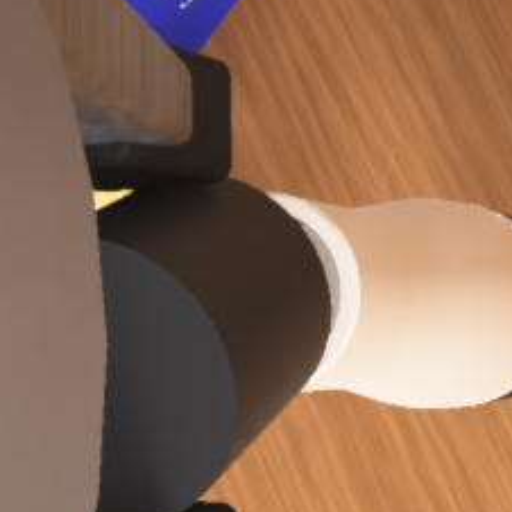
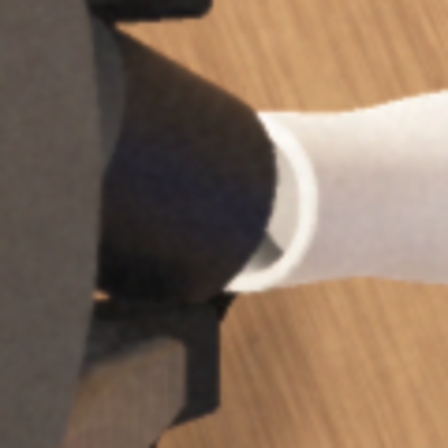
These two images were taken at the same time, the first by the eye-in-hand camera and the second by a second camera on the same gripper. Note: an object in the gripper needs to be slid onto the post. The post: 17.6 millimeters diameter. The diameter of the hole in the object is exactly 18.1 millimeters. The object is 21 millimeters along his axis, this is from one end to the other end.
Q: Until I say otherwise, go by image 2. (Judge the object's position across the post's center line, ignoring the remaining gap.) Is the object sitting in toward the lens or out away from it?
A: in
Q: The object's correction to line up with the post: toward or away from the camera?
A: Away
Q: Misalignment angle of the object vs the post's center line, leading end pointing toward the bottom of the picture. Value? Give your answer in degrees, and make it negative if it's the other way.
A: 18
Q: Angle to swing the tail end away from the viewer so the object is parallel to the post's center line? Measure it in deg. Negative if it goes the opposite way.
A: -1
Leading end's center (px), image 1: (208, 298)
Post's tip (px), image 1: (262, 293)
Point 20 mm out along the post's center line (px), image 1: (155, 287)
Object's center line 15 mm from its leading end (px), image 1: (128, 358)
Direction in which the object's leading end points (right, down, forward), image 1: [0.38, -0.28, 0.88]
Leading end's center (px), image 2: (183, 198)
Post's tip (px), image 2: (238, 201)
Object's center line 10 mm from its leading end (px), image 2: (111, 166)
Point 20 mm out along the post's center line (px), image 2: (102, 210)
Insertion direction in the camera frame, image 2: [0.61, 0.02, 0.79]
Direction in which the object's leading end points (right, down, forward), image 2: [0.61, 0.32, 0.73]
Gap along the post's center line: 10 mm
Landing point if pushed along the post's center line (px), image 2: (243, 195)
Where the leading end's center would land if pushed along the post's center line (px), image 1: (255, 301)
